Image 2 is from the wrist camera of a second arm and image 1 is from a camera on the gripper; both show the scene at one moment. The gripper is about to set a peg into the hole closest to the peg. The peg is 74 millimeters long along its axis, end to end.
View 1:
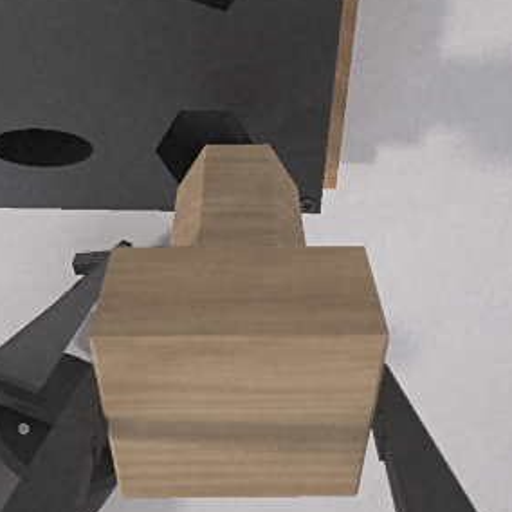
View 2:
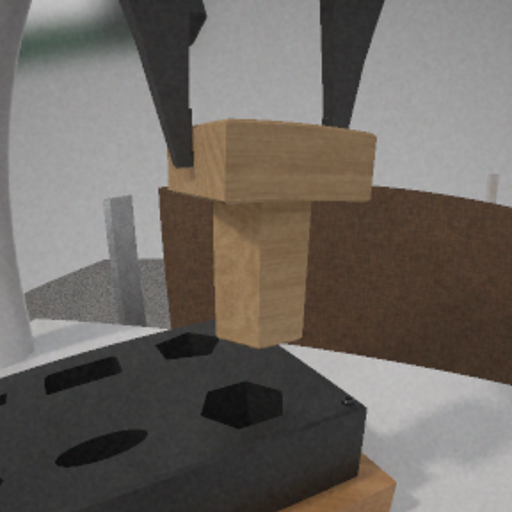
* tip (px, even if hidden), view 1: [237, 185]
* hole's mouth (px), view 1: [206, 151]
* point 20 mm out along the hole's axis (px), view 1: [203, 183]
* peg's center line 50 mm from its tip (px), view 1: [238, 323]
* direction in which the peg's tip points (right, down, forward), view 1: [-0.01, -0.51, 0.86]
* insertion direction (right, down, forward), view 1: [0.00, -0.45, 0.89]
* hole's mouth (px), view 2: [242, 402]
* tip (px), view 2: [259, 329]
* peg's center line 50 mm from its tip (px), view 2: [262, 195]
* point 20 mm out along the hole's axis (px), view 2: [239, 356]
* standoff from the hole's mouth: 2.69 cm
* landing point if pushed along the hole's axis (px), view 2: [261, 391]
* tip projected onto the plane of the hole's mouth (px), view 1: [237, 141]
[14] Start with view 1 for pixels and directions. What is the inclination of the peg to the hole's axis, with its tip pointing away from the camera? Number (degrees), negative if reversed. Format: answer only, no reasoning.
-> -4
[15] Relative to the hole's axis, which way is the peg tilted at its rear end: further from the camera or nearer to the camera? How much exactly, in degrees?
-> further, 4 degrees
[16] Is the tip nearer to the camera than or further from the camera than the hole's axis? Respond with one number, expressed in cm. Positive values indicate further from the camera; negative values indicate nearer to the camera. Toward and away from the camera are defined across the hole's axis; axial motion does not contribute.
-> -0.44
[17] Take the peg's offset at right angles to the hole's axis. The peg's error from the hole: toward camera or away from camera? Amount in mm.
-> Toward camera, 4.4 mm.
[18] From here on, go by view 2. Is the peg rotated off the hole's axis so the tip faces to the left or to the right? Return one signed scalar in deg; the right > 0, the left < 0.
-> -2
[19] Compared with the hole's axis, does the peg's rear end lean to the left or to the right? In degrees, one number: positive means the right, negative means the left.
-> 2
